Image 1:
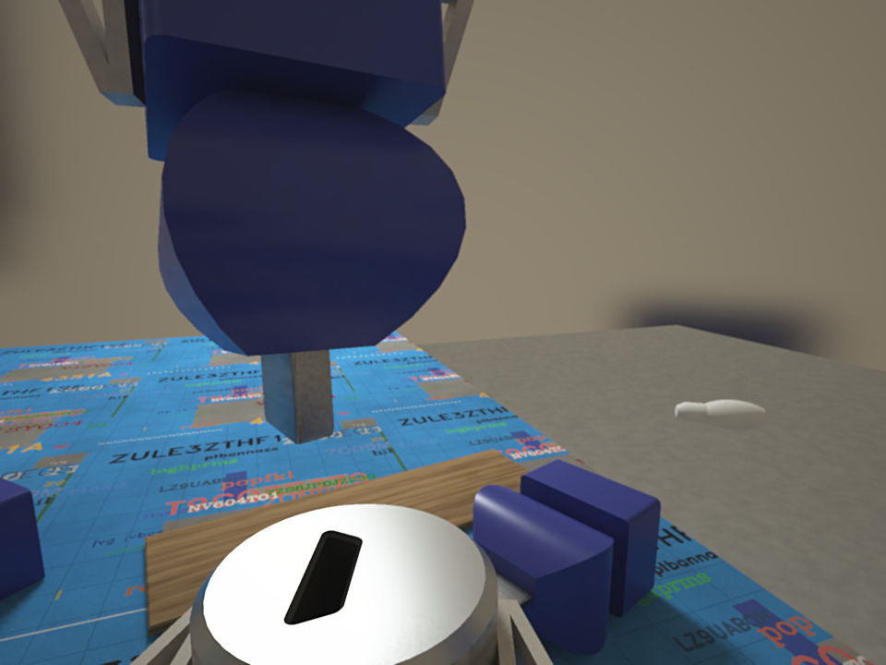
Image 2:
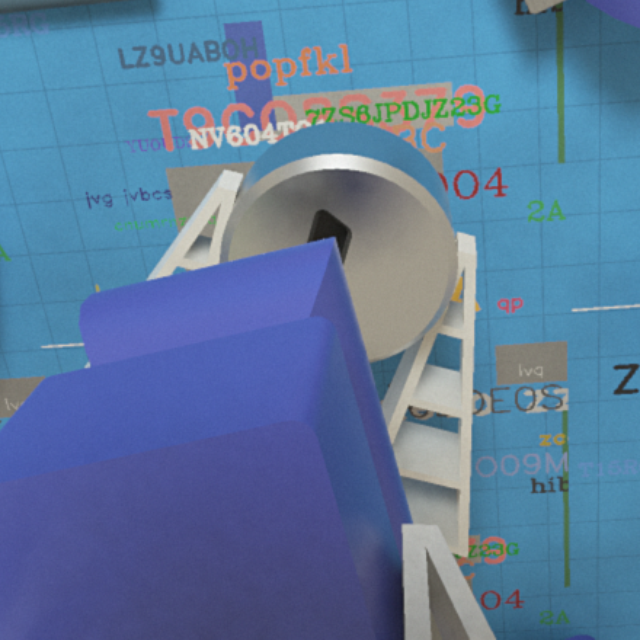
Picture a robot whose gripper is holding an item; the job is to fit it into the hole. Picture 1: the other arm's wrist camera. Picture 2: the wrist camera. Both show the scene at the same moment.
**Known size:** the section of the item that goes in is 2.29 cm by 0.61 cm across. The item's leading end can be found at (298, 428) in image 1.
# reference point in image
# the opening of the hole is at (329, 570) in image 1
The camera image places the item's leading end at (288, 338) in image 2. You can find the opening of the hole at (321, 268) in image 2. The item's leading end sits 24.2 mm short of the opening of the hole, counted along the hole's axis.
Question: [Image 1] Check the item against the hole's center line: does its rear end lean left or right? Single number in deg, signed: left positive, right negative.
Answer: 1
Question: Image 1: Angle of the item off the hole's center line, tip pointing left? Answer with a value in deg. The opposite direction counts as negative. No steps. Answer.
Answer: -1
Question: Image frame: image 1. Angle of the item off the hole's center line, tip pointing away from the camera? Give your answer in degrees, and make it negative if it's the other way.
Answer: -8
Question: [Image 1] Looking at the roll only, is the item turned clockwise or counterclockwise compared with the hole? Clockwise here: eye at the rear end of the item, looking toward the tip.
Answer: Counterclockwise
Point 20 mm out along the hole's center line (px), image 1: (325, 452)
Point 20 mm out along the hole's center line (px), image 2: (312, 326)
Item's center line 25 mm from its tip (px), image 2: (263, 421)
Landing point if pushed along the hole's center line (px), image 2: (301, 267)
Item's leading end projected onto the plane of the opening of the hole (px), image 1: (305, 573)
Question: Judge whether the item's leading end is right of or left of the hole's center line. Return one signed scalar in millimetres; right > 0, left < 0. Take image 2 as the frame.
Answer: -3.8
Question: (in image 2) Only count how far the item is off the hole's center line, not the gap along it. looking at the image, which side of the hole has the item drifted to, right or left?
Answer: left
